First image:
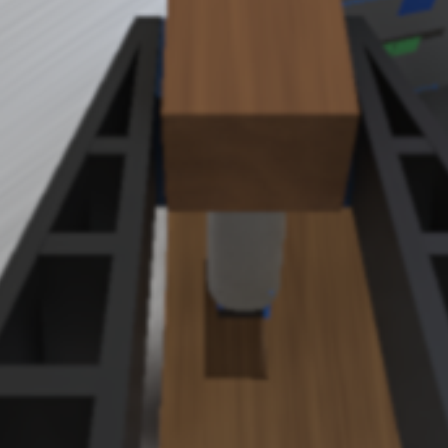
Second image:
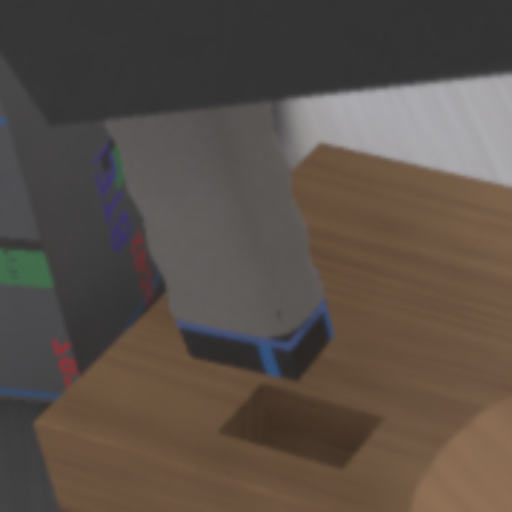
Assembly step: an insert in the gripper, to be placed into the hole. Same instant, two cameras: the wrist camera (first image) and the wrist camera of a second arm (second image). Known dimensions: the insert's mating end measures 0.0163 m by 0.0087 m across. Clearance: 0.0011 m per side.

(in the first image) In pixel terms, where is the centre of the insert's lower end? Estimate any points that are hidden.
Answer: [241, 269]

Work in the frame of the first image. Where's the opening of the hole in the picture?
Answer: [234, 316]

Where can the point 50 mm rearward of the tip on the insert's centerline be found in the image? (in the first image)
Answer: [250, 107]

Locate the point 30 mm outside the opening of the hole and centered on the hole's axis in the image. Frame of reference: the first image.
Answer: [249, 251]

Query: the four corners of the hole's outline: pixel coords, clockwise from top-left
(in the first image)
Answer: [204, 259], [262, 260], [267, 379], [204, 378]

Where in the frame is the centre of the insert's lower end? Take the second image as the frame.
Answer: [262, 349]

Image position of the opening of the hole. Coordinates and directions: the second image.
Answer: [301, 424]

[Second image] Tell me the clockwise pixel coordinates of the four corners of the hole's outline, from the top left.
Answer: [262, 382], [385, 417], [342, 469], [216, 432]

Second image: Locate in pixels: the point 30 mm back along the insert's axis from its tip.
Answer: [196, 140]

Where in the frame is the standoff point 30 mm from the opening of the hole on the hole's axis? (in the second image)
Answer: [264, 224]

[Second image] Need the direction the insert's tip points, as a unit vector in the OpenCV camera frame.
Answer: [0.12, 0.68, 0.72]

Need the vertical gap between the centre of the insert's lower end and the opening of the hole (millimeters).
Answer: 10 mm

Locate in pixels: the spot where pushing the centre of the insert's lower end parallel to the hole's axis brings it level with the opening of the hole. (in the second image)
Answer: [275, 414]

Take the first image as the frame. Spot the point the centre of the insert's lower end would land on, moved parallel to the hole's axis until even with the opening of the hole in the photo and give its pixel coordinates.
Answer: [237, 290]

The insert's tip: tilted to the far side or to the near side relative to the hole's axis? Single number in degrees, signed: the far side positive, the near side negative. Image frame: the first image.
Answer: -3.3

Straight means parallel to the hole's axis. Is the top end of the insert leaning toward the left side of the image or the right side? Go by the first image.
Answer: Left side

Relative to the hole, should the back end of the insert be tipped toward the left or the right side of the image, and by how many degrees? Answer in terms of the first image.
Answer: Toward the right side, 4.2 degrees

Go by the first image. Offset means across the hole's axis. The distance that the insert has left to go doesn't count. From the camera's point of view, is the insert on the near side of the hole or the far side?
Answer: The far side.

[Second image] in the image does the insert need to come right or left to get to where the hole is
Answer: right

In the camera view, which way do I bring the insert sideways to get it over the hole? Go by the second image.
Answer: To the right
